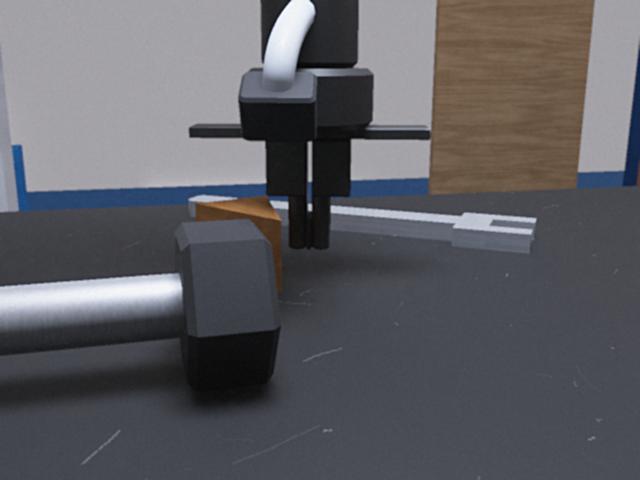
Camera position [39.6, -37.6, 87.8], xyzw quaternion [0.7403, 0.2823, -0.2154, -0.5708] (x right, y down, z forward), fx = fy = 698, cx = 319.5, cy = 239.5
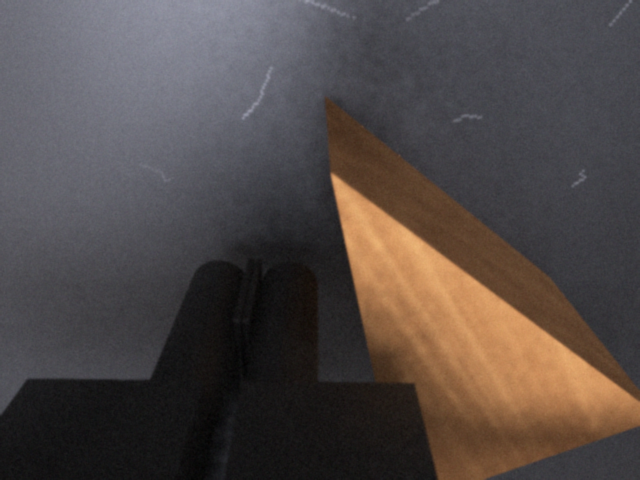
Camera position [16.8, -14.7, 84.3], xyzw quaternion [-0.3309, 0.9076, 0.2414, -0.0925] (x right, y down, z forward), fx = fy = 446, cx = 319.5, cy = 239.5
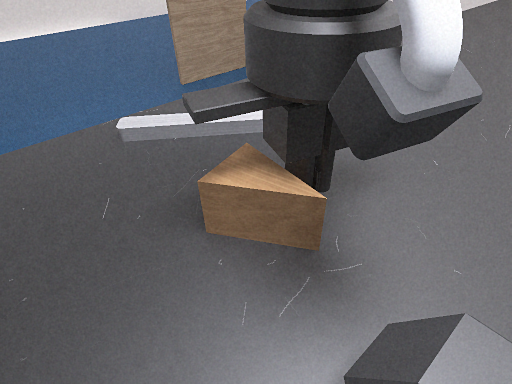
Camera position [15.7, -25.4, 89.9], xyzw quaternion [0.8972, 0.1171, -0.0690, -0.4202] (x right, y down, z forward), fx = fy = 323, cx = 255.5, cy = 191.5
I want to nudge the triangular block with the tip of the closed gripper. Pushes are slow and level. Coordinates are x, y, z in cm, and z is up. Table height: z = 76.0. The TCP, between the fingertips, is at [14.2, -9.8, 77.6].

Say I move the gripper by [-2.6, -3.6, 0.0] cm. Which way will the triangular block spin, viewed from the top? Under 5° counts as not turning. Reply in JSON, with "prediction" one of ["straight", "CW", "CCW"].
{"prediction": "CW"}

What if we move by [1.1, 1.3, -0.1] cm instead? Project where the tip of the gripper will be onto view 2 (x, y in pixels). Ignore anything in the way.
[173, 317]

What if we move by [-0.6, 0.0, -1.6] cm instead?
[285, 276]

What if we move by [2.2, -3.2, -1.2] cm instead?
[269, 85]

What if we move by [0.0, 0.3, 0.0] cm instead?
[247, 318]

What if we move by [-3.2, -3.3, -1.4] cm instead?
[478, 249]
